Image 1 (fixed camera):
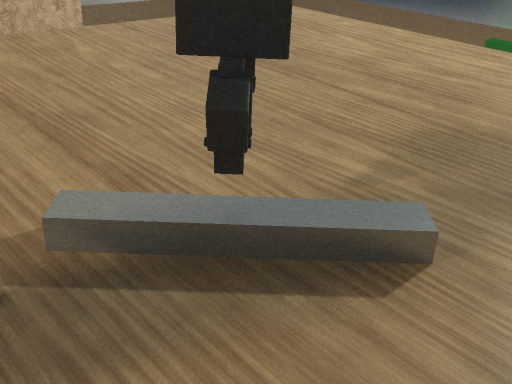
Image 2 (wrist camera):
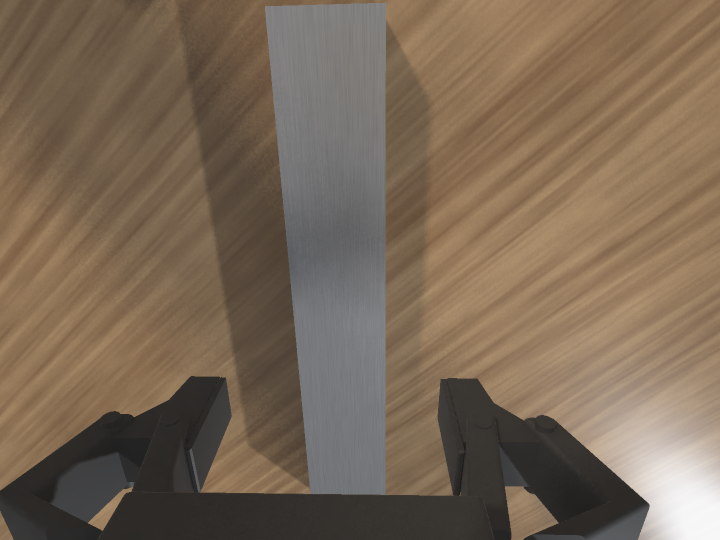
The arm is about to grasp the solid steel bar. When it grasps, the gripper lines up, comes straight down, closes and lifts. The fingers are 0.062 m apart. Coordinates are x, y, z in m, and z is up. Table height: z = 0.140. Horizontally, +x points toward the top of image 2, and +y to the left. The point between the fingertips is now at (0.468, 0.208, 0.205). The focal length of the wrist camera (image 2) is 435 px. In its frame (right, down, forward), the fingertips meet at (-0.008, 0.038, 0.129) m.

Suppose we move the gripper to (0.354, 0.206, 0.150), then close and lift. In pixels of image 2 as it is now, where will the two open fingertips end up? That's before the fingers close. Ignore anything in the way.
(290, 503) and (410, 504)

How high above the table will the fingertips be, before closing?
0.010 m

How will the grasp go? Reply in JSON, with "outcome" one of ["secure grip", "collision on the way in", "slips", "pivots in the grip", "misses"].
{"outcome": "pivots in the grip"}
